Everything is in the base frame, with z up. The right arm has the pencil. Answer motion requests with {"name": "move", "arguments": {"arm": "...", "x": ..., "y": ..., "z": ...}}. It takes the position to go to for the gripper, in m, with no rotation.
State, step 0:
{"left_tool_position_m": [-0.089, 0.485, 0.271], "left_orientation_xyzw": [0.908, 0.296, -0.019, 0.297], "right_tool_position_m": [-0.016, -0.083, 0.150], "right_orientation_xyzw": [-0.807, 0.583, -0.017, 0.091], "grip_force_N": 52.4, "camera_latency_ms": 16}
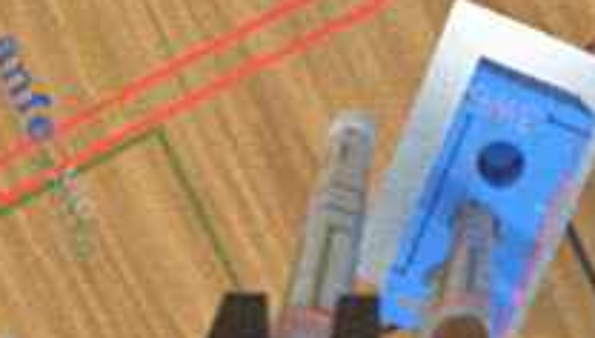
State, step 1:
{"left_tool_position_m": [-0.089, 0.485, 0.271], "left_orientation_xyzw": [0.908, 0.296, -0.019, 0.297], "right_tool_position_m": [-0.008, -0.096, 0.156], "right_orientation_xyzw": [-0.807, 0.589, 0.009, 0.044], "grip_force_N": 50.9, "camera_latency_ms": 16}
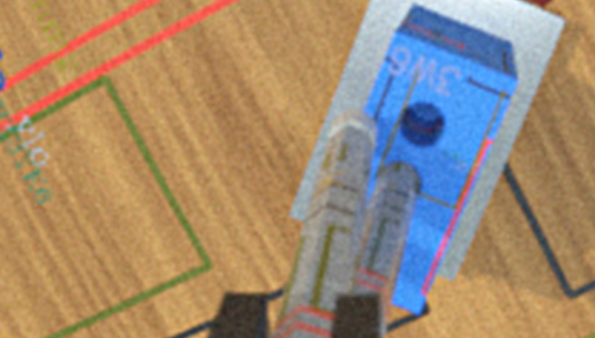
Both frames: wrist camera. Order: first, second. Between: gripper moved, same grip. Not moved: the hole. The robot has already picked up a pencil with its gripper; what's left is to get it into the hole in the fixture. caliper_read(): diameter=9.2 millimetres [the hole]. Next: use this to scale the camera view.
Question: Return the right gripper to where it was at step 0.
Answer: {"name": "move", "arguments": {"arm": "right", "x": -0.016, "y": -0.083, "z": 0.150}}
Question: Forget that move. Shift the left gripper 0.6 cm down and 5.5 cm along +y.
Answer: {"name": "move", "arguments": {"arm": "left", "x": -0.089, "y": 0.540, "z": 0.265}}
